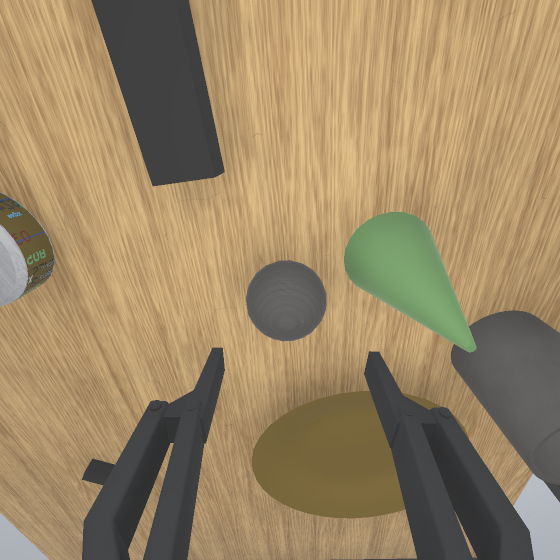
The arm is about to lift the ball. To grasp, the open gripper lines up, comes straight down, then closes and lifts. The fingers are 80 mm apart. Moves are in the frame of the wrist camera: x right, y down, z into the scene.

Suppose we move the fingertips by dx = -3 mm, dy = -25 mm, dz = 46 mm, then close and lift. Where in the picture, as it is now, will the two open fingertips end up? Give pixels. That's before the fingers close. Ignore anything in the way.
(232, 307) and (341, 310)

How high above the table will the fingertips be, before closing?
36 mm

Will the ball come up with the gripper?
Yes.

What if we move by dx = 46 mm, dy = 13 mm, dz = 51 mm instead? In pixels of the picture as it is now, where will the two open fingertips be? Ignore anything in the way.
(299, 357) and (406, 360)

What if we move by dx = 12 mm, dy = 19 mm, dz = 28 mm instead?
(250, 375) and (371, 378)

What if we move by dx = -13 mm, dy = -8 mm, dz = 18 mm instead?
(209, 338) and (336, 341)

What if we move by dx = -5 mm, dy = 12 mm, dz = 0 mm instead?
(214, 381) and (357, 384)
